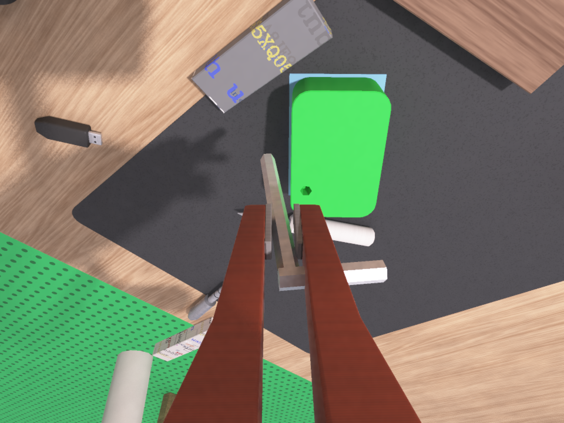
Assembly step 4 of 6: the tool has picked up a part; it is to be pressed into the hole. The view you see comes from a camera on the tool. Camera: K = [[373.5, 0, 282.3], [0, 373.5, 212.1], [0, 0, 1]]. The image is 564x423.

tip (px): (267, 159)
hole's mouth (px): (305, 190)
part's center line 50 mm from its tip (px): (281, 230)
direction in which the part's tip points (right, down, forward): [-0.12, -0.55, 0.82]
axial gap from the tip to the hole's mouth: 30.8 mm
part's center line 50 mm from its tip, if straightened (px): (256, 228)
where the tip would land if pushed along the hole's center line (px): (271, 132)

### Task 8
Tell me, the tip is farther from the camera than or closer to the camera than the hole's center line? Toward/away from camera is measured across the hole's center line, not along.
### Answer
closer

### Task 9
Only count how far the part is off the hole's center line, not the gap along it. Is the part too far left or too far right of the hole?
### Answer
left

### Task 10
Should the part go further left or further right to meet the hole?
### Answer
right

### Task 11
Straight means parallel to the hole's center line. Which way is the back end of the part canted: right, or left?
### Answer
It's canted right.

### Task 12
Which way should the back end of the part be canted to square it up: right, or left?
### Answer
It should be canted left.
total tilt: 9°
